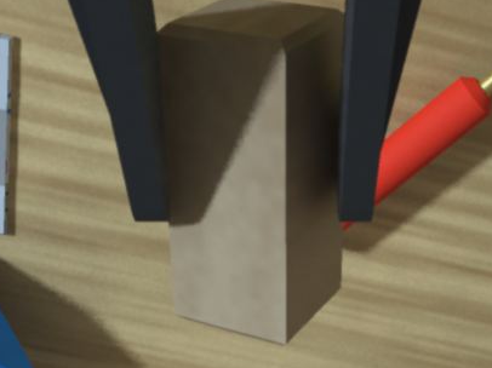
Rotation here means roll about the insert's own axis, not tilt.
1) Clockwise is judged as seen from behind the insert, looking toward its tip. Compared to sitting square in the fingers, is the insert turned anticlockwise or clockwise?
Clockwise
